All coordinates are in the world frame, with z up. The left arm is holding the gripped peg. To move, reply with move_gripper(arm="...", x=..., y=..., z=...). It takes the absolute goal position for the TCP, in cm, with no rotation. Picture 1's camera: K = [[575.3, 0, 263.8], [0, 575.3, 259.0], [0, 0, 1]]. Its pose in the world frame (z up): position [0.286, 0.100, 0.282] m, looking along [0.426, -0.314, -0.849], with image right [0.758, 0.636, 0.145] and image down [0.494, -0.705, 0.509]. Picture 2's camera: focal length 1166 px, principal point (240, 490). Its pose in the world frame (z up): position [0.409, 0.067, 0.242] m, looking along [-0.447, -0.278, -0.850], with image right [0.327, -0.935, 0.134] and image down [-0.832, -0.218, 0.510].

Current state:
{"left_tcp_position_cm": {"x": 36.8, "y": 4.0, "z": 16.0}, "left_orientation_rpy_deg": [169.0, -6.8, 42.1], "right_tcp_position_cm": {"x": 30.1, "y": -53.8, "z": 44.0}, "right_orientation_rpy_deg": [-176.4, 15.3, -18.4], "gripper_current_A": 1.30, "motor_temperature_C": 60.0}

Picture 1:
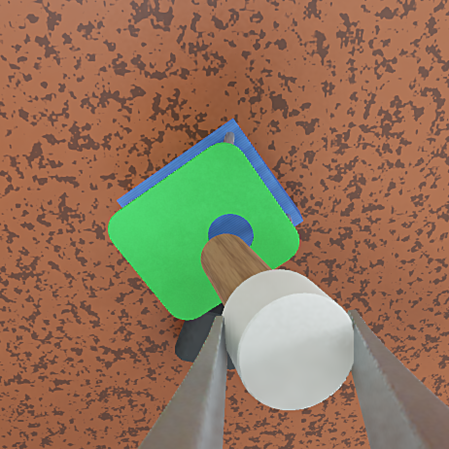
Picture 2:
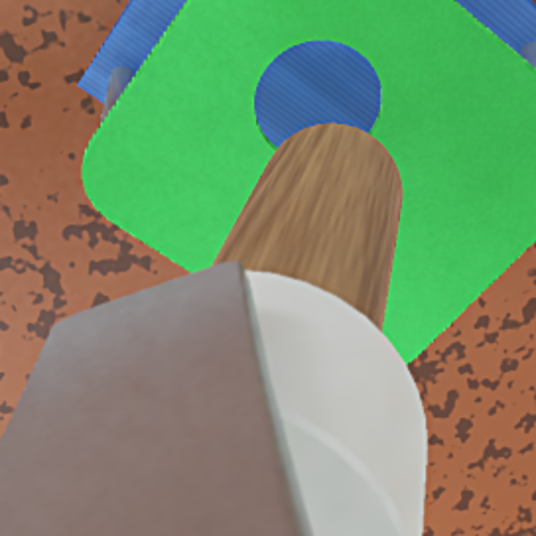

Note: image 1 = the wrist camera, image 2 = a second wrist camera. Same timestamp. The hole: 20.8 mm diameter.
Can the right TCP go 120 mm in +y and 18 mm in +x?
move_gripper(arm="right", x=31.9, y=-41.8, z=44.0)

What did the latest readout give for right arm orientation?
[-176.4, 15.3, -18.4]
